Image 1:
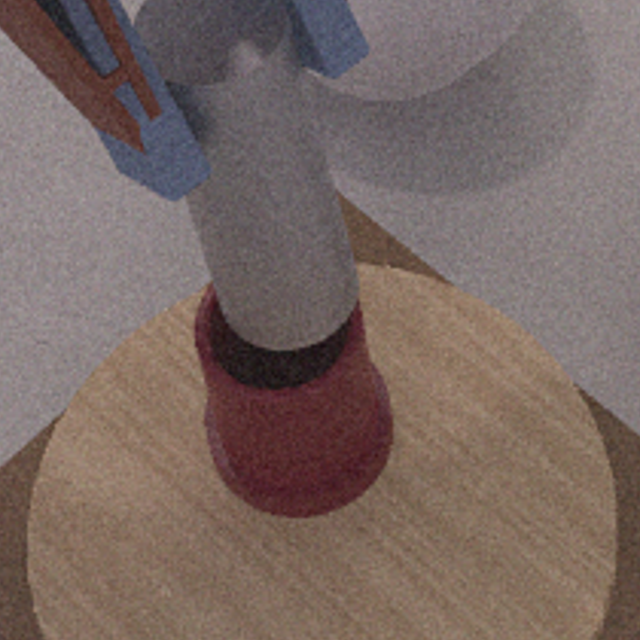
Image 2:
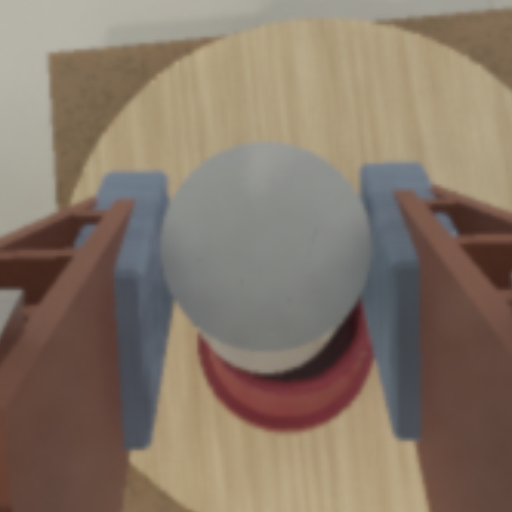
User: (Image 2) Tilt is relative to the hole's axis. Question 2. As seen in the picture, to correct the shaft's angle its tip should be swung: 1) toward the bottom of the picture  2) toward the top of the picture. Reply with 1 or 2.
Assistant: 1

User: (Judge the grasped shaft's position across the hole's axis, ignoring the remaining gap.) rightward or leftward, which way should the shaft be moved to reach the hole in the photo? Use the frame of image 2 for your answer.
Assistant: rightward

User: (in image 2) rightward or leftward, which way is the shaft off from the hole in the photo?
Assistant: leftward
